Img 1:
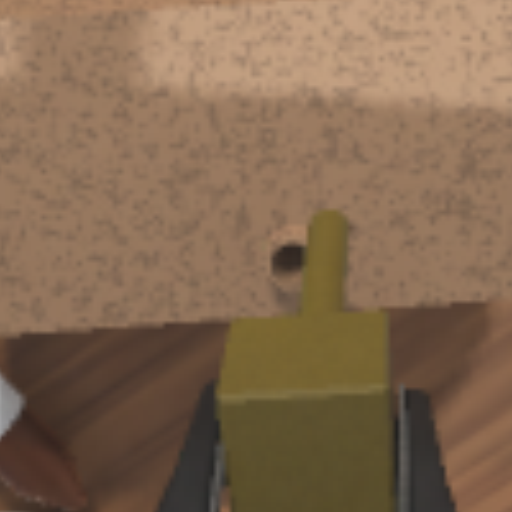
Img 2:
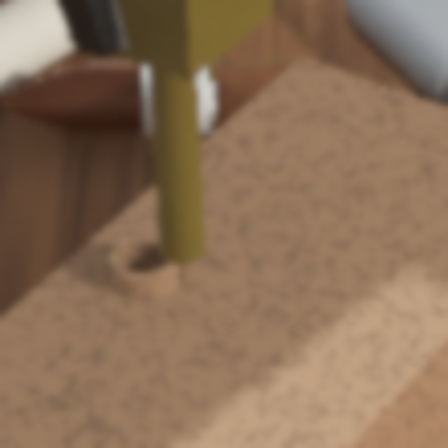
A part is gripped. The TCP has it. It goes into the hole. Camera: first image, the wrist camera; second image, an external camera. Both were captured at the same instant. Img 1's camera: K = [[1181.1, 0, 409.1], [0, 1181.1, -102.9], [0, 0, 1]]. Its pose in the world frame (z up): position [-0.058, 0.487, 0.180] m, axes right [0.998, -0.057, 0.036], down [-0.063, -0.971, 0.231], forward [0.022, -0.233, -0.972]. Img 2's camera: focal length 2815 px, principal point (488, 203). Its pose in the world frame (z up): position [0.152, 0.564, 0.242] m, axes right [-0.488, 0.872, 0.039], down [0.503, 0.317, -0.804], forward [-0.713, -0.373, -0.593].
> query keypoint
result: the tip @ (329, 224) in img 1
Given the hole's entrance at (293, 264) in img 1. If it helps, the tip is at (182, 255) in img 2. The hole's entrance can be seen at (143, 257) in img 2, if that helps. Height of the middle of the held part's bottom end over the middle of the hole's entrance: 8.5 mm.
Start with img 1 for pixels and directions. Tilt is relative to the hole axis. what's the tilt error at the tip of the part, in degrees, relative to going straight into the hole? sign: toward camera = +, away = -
+2°

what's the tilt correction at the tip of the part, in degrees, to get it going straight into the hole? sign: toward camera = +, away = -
-2°

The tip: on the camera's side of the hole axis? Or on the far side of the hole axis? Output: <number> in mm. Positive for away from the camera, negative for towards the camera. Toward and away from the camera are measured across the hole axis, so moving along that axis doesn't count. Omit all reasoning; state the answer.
-11.2

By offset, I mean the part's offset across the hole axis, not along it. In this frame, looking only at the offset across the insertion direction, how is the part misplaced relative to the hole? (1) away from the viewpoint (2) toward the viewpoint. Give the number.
2

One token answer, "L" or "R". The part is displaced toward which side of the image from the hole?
R

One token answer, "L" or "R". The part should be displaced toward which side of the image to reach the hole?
L

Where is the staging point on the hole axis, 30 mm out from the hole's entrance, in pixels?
(278, 398)

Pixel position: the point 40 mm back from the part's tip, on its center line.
(311, 432)

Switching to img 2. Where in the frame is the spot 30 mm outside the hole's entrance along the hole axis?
(134, 56)

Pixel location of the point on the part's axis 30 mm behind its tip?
(172, 42)

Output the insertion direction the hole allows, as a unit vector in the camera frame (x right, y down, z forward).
[-0.04, 0.80, 0.59]

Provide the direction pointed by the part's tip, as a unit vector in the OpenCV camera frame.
[-0.02, 0.82, 0.57]

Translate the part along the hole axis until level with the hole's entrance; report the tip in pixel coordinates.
(184, 310)

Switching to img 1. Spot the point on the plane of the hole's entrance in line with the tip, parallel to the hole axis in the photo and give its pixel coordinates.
(330, 194)
